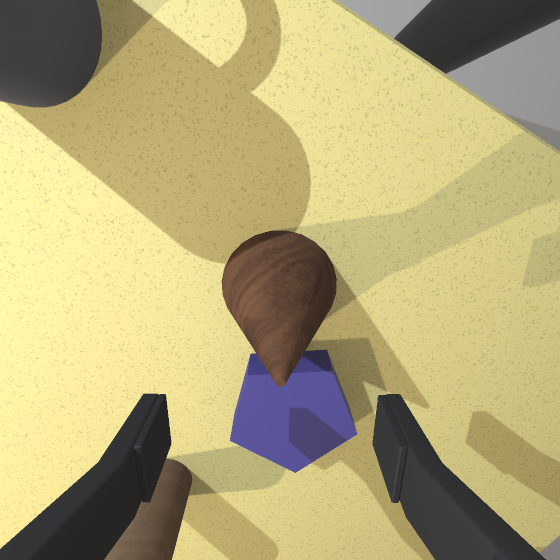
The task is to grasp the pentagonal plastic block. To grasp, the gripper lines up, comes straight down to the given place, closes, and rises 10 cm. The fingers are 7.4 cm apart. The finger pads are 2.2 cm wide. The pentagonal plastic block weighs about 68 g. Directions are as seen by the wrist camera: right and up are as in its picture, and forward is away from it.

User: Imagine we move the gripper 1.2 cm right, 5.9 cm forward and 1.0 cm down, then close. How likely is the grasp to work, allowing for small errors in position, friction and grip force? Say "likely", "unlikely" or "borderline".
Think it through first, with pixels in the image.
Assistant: Open fingertips: (227, 394) and (368, 394)
Their height above the table: 2.6 cm
Way in: clear.
Between the pads: nothing. They close 0.4 cm short of it.
Answer: unlikely

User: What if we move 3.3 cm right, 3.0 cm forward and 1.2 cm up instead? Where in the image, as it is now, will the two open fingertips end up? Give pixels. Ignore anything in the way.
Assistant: (263, 366) and (430, 367)

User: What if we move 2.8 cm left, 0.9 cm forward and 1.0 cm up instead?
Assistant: (102, 384) and (295, 384)

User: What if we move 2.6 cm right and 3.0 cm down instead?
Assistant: (241, 502) and (446, 502)
